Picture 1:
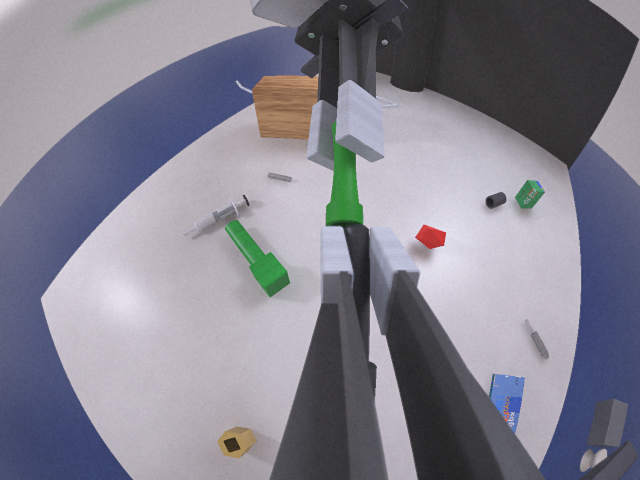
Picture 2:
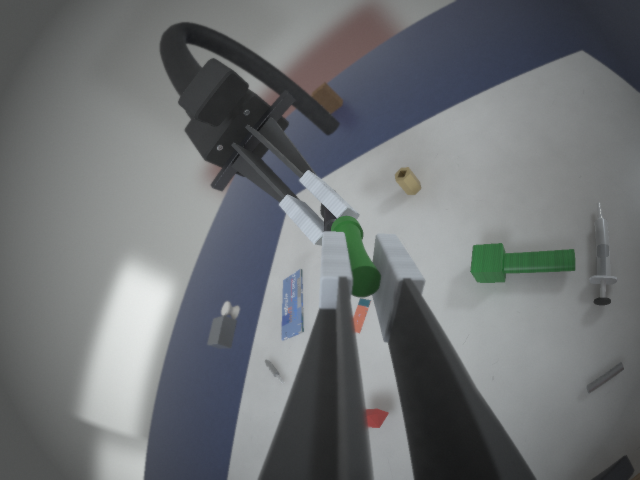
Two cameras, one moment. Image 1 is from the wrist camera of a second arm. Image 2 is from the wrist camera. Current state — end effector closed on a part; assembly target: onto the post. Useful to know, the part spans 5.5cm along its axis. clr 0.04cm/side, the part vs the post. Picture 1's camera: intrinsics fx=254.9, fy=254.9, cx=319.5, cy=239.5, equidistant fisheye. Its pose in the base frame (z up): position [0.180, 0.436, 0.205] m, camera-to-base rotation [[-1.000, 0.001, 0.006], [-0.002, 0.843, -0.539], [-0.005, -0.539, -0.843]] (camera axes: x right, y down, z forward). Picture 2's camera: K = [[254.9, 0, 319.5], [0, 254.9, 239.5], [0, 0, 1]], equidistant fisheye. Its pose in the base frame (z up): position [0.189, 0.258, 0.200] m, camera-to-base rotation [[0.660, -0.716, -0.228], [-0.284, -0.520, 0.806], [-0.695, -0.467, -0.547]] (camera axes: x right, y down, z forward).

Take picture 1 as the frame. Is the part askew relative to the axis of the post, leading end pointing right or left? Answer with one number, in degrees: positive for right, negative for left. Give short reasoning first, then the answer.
Leading end at (344, 226)
30 mm back along its center line: (344, 167)
If it were straight, that would be at (342, 164)
The difference has a component of 2.0 px right
At about 2.1 px/mm, that's 2.0 / 2.1 = 1.0 mm
Its tail end leans asin(1.0 / 30) = 2° that way, so its leading end points left
Final answer: -2

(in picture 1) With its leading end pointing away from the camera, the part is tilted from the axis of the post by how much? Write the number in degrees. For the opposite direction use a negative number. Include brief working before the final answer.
Leading end at (344, 226)
30 mm back along its center line: (344, 167)
If it were straight, that would be at (342, 164)
The difference has a component of 2.8 px farther from the camera
At about 0.89 px/mm, that's 2.8 / 0.89 = 3.1 mm
Its tail end leans asin(3.1 / 30) = 6° that way, so its leading end points closer to the camera
Final answer: -6

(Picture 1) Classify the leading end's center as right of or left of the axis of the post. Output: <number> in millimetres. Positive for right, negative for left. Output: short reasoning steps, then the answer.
Leading end at (344, 226), post at (355, 226)
Gap along the axis ≈ 1.0 mm
Pushed straight on, it lands at (344, 228)
Its miss has a component of 11.4 px left
Scale that way ≈ 2.33 px/mm
Offset = 11.4 / 2.33 = 4.9 mm
Final answer: -4.9

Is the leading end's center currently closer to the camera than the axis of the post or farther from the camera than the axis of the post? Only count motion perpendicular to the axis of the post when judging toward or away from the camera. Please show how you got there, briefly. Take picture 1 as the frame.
Picture 1: leading end at (344, 226), post at (355, 226)
Picture 2: leading end at (345, 229), post at (333, 229)
Let g be the gap along the axis, d the offset away from picture 1's camera, and s the offset to the right in picture 1
s ≈ -4.9 mm
In picture 1 it looks 0.1 mm out along the axis: 0.98 g - 0.2 d = 0.1
In picture 2 it looks 1.2 mm out along the axis: 0.24 g + 0.79 d + 0.56 s = 1.2
Solving: g = 1.1 mm, d = 4.7 mm
Final answer: Farther
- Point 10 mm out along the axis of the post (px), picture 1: (355, 203)
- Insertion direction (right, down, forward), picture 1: [0.00, 0.99, -0.15]
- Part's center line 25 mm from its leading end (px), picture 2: (352, 248)
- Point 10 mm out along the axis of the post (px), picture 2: (334, 233)
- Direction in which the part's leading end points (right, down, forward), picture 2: [-0.03, -0.38, 0.93]
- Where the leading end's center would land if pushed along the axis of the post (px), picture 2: (345, 229)
